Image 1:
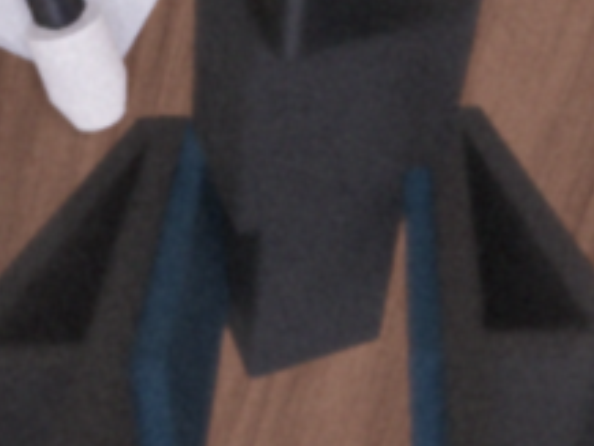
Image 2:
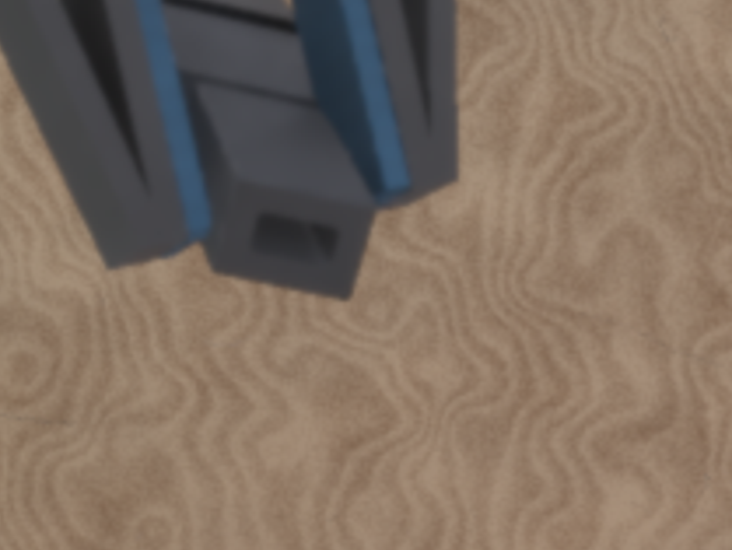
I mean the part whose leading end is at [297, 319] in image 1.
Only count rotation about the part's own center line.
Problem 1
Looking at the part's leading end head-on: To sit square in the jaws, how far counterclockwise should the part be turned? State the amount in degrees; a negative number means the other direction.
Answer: 22

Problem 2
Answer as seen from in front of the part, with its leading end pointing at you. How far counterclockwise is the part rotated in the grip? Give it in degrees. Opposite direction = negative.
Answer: -22

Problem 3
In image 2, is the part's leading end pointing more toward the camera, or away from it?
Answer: toward

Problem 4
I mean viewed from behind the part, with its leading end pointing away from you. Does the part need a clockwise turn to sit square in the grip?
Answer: yes
